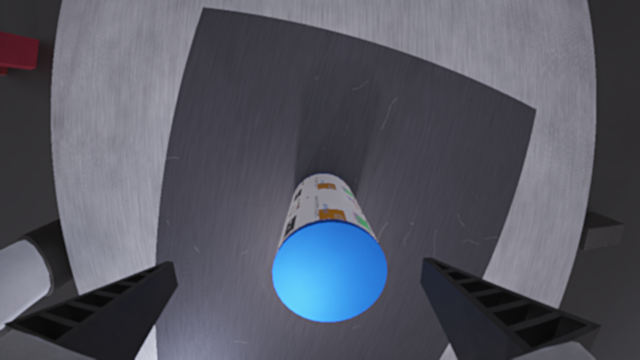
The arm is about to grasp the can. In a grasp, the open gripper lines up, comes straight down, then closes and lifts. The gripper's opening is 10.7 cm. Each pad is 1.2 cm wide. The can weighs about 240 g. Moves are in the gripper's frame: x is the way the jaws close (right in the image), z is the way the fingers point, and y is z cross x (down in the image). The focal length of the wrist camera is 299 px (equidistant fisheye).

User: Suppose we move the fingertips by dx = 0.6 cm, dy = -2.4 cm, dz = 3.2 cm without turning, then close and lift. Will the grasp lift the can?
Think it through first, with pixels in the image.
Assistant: Open fingertips: (204, 202) and (415, 197)
Their height above the table: 11.5 cm
Way in: clear.
The fingers overlap it by 1.9 cm from their tips.
They meet a corner or a slope.
That's too steep for friction to hold.
Answer: No.

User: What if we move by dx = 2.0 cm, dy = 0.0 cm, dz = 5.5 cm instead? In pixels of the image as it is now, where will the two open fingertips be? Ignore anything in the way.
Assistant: (245, 232) and (423, 226)

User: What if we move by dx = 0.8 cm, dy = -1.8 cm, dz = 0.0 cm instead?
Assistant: (185, 236) and (443, 229)
